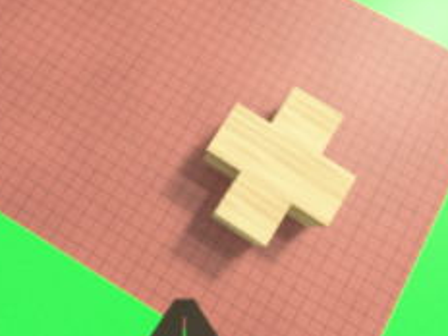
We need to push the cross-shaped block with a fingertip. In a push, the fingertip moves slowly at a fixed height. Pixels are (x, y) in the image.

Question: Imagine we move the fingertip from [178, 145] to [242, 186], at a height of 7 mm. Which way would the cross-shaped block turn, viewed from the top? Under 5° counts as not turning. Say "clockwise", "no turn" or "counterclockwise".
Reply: counterclockwise
